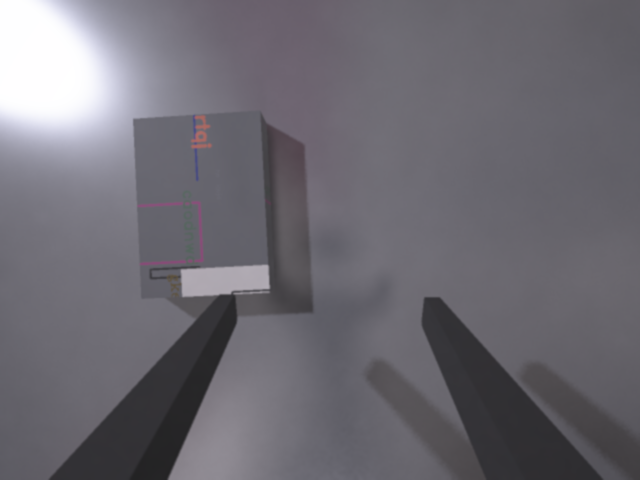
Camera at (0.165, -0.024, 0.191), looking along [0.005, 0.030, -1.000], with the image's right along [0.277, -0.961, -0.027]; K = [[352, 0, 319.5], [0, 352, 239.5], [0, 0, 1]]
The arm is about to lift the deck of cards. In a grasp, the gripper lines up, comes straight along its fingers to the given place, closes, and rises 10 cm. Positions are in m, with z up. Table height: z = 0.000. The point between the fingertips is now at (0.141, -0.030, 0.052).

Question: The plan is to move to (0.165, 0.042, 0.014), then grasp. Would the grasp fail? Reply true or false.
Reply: false

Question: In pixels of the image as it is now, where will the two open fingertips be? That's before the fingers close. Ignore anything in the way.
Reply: (133, 208) and (275, 209)

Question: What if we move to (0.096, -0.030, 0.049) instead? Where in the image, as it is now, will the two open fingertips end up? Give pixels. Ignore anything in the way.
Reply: (207, 413) and (389, 418)

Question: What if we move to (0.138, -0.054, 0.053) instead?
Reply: (290, 332) and (478, 335)

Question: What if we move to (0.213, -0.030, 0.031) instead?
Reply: (292, 148) and (453, 149)

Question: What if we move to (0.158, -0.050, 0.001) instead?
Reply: (304, 270) and (441, 271)

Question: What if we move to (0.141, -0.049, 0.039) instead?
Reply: (285, 313) and (456, 316)

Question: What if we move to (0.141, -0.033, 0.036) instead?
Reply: (251, 302) and (418, 304)

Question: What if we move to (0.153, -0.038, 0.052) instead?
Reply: (263, 285) and (450, 287)

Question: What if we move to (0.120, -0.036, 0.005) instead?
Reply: (259, 332) and (398, 334)
